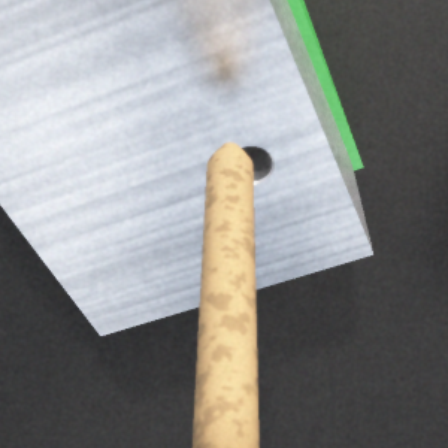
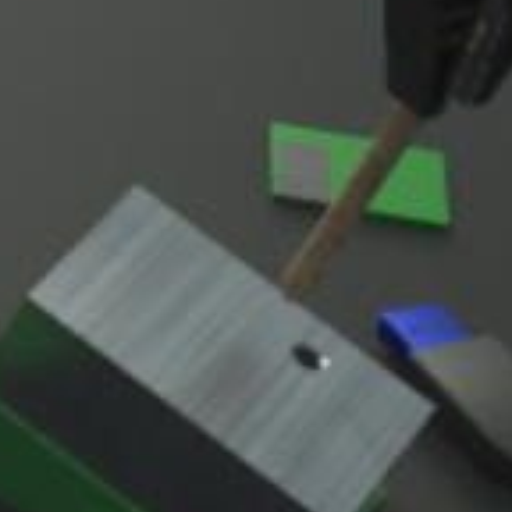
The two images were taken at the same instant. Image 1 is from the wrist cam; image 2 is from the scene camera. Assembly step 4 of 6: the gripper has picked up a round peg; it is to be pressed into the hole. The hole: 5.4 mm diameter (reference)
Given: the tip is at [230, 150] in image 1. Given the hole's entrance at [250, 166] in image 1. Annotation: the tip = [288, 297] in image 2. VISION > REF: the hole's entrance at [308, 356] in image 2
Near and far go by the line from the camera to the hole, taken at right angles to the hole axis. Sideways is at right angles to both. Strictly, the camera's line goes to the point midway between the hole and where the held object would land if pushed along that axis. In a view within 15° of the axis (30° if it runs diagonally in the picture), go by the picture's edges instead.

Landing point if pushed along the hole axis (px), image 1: [228, 116]
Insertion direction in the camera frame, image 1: [-0.01, -0.62, 0.79]
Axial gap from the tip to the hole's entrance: 6.7 mm

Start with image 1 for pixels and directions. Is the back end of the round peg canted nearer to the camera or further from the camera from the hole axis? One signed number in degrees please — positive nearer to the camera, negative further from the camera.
0
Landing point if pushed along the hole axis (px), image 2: [269, 326]

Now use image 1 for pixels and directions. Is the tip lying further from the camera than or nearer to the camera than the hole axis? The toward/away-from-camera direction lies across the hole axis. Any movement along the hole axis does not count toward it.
Nearer
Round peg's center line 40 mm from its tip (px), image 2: [404, 122]
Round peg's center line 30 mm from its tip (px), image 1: [226, 373]
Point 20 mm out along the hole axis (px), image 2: [367, 270]

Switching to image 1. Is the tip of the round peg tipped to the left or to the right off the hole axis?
Right

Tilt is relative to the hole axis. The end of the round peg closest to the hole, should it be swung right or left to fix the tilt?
It should be swung left.
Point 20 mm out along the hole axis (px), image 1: [259, 284]
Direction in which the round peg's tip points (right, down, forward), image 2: [-0.37, 0.72, 0.58]
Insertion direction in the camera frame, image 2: [-0.40, 0.73, 0.55]
